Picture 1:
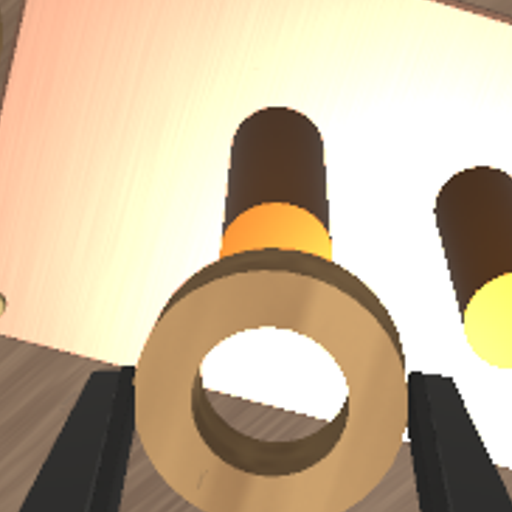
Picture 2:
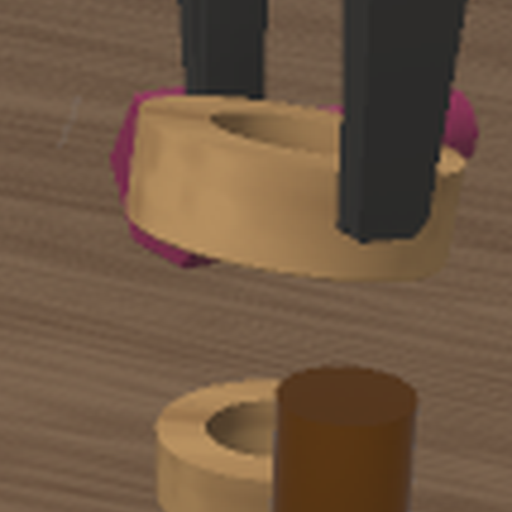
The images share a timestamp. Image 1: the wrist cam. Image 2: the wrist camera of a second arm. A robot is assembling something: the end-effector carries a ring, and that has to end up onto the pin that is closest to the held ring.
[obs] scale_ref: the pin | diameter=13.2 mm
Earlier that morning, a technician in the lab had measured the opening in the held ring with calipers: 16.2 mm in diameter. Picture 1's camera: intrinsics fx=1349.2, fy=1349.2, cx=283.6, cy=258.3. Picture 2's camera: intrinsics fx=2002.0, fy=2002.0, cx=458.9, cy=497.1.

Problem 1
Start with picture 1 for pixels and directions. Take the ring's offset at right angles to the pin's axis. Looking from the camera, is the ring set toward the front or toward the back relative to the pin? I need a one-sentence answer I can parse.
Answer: It is set toward the back.

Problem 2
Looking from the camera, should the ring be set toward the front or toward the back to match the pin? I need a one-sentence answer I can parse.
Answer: It should be set toward the front.

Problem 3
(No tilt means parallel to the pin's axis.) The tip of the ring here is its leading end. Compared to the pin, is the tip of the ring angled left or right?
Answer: Right.

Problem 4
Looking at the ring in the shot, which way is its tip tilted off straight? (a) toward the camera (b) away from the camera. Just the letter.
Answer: b

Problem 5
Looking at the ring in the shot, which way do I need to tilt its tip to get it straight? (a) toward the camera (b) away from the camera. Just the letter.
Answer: a

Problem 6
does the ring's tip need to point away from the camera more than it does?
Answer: no
